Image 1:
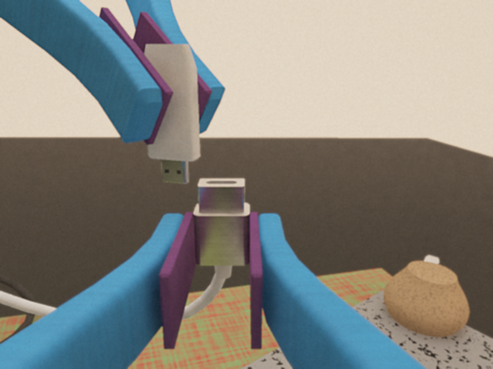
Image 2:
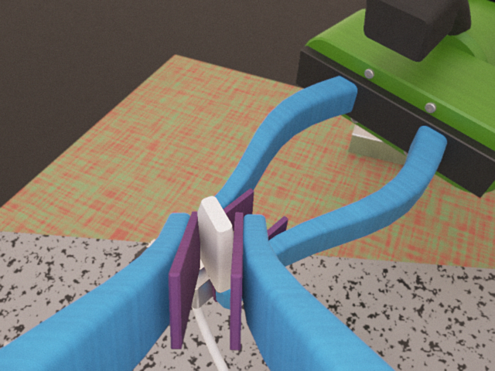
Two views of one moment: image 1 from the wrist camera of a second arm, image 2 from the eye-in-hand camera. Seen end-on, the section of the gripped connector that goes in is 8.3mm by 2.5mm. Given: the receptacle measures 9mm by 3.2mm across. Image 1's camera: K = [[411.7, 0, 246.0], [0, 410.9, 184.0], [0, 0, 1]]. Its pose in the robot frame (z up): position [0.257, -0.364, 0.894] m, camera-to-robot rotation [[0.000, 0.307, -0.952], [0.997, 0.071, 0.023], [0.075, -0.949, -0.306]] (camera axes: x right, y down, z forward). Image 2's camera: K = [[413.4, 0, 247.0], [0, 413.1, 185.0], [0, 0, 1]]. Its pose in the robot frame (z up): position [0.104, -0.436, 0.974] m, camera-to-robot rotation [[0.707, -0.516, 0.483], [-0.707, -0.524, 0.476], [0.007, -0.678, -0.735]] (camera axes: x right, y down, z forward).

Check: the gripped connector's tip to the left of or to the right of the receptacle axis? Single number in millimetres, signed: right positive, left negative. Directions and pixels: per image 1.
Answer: -13.0
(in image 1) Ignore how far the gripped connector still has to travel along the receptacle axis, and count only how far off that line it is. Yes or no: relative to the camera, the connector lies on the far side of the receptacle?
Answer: Yes
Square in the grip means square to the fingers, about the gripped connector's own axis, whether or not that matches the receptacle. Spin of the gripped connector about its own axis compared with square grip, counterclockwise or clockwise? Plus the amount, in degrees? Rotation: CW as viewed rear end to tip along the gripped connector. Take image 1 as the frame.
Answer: Counterclockwise, 28 deg
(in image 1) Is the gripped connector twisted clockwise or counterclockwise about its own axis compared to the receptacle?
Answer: Clockwise
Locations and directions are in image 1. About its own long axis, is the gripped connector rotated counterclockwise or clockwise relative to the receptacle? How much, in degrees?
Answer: Clockwise, 17 deg
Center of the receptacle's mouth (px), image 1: [221, 182]
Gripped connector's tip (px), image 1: [175, 181]
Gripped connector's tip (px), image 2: [215, 281]
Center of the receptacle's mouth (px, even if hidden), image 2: [189, 255]
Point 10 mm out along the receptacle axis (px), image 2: [187, 239]
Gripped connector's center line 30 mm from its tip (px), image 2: [216, 229]
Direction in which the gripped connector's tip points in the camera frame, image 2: [-0.06, 0.64, 0.77]
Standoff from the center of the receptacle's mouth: 0.2 mm
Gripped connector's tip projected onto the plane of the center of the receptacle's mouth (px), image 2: [215, 282]
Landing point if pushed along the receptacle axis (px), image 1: [175, 182]
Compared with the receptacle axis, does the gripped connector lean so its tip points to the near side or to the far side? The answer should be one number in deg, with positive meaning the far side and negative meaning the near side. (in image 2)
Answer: 0
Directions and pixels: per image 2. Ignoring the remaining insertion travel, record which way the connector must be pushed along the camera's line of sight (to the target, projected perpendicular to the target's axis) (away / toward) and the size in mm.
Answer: Away, 10.4 mm
